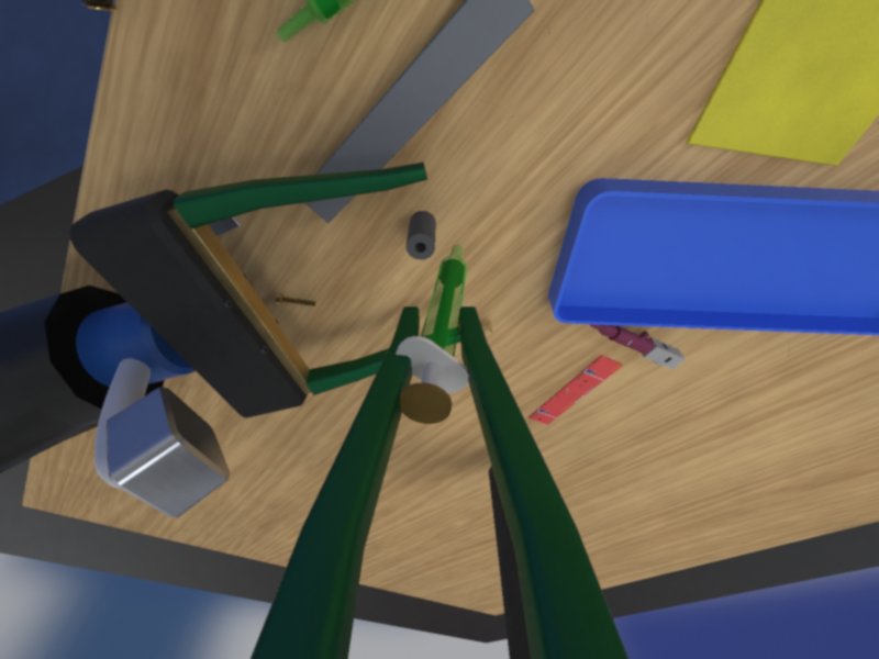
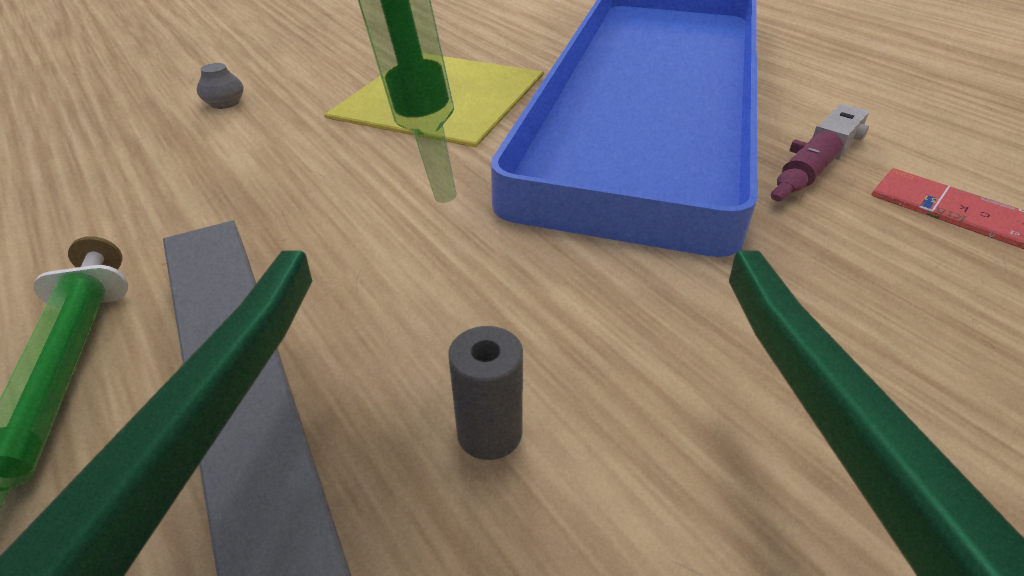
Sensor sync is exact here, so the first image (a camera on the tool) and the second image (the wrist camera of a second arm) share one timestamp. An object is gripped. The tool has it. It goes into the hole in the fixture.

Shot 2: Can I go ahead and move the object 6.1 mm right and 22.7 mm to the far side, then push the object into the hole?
No. That move goes the wrong way. Tilt the object's tail end 8° right and 4° to the far side, pivoting on its tip. Shift the object 6.1 mm right and 22.7 mm to the near side. Then push it straight in.
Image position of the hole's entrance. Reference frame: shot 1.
(420, 247)
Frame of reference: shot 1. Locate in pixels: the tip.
(457, 248)
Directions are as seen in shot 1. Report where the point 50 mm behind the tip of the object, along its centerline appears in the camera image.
(445, 305)
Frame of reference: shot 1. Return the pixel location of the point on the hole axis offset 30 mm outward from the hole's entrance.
(417, 279)
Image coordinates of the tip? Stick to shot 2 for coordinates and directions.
(445, 195)
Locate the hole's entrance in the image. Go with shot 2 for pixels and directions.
(485, 350)
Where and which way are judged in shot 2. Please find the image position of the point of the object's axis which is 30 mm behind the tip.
(410, 61)
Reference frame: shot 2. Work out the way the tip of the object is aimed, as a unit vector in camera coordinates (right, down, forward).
[0.12, 0.69, 0.71]
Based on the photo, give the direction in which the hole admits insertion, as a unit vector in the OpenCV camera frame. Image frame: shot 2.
[0.00, 0.75, 0.66]
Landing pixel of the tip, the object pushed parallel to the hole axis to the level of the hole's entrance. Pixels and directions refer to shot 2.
(453, 284)
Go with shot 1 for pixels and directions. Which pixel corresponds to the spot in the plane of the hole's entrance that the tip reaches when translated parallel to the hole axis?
(456, 224)
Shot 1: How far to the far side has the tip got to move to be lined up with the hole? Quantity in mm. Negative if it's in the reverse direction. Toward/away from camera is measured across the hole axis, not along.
14.3
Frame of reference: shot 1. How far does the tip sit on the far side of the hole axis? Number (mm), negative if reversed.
-14.3
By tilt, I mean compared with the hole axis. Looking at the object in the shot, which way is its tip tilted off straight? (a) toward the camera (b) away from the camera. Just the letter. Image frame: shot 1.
b
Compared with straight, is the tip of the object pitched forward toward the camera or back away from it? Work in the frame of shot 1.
The tip is pitched back away from the camera.
